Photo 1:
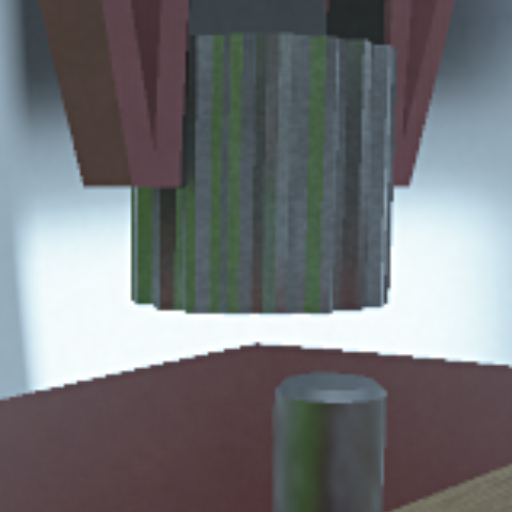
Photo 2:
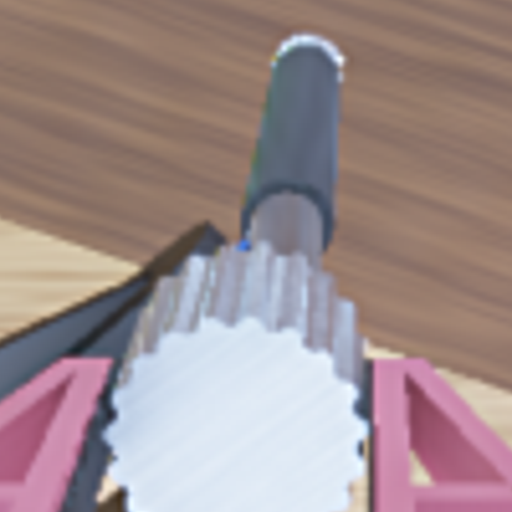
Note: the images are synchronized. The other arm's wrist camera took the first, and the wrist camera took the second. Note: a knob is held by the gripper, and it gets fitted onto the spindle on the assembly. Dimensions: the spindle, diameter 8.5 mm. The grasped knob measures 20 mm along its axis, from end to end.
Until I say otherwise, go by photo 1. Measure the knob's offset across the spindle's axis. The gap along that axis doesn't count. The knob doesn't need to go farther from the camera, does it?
No, it doesn't.
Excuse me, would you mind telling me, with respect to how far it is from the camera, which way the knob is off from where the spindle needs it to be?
Too far from the camera
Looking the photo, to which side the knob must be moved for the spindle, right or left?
Right
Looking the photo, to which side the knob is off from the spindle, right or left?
Left
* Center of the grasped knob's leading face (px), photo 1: (260, 299)
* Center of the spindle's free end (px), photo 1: (331, 381)
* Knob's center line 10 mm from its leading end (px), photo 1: (262, 171)
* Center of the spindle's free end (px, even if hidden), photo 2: (264, 404)
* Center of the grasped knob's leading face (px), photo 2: (249, 353)
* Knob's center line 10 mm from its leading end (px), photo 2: (243, 396)
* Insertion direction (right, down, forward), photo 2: [0.00, -0.22, 0.98]
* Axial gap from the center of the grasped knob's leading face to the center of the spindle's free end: 5.7 mm
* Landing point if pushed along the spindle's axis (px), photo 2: (253, 332)
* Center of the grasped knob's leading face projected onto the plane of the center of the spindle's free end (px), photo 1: (259, 370)
